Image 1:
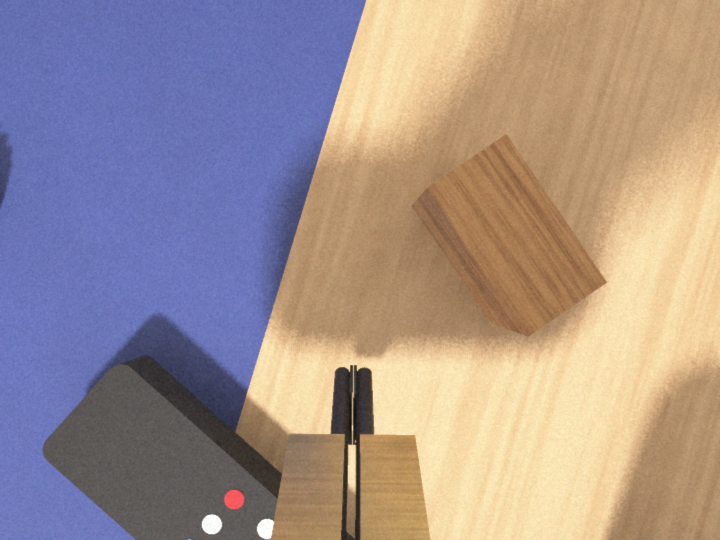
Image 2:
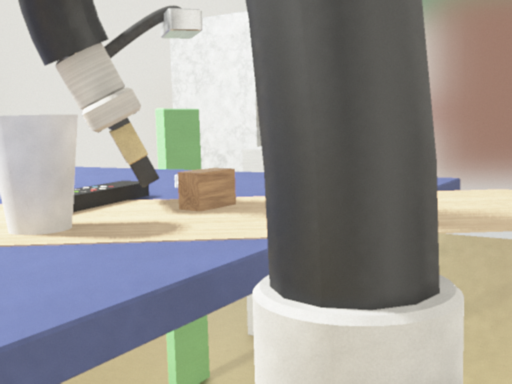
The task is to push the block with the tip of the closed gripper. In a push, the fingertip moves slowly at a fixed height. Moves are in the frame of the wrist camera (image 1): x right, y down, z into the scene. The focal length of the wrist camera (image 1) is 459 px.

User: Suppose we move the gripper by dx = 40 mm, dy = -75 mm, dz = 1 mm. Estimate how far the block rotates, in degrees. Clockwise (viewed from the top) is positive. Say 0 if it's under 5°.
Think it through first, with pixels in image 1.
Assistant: The push goes from (353, 390) to (467, 177).
In image 1, it goes mostly up.
The center of mass is at (497, 239). Projected to the push's height, it's at (501, 238).
The push's line passes left of the center of mass.
Pushing up, left of the center of mass, turns it clockwise.
Answer: 27
